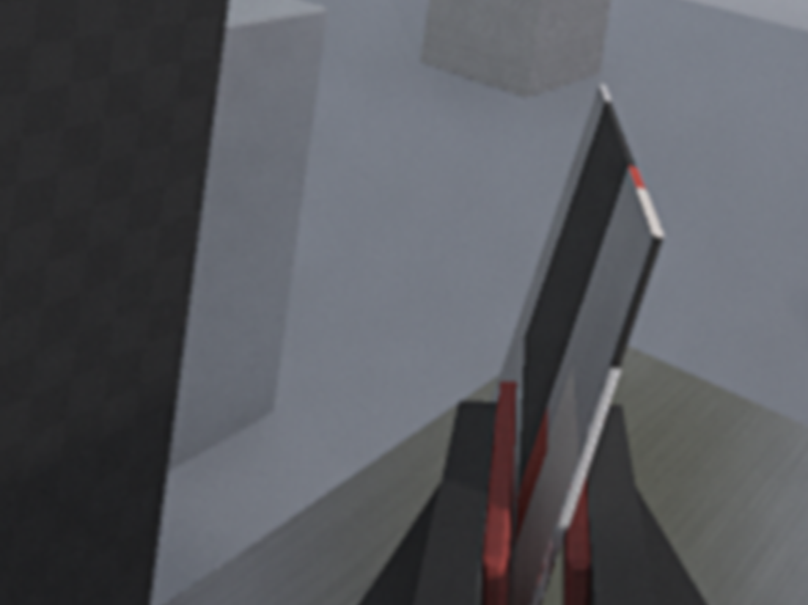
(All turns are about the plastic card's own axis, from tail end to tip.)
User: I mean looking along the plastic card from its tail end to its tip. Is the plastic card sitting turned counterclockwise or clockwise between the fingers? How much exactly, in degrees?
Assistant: clockwise, 18 degrees

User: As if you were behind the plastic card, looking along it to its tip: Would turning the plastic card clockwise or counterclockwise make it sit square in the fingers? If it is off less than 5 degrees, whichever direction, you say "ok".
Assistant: counterclockwise

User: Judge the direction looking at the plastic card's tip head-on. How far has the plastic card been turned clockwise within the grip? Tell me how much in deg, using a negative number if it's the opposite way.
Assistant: -18
